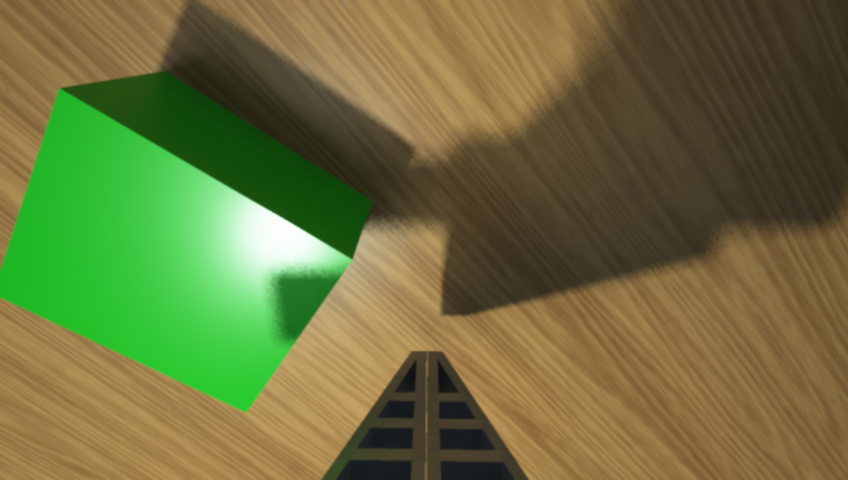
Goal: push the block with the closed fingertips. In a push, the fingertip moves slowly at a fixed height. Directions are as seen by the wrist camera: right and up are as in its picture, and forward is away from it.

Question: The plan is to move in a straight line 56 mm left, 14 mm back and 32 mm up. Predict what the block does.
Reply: It slides along with almost no turn.
